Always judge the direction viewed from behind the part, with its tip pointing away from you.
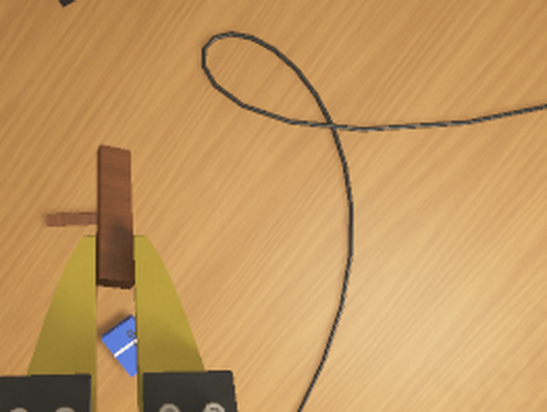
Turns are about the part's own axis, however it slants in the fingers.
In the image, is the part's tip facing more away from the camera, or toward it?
Away
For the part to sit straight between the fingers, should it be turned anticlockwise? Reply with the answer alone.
Yes
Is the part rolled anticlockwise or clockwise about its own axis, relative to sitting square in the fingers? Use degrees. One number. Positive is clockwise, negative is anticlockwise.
16
